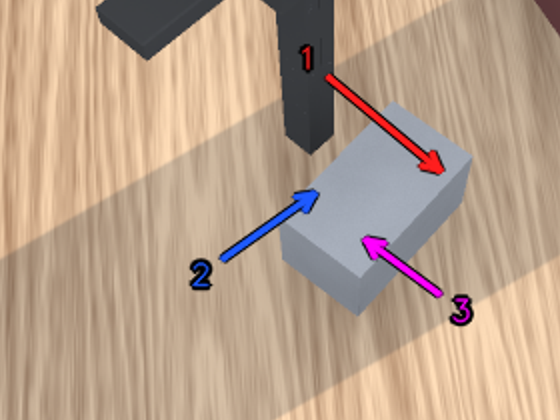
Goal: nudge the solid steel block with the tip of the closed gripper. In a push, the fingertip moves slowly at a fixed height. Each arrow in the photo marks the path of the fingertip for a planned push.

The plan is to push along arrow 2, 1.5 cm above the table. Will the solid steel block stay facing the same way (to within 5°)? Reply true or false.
true
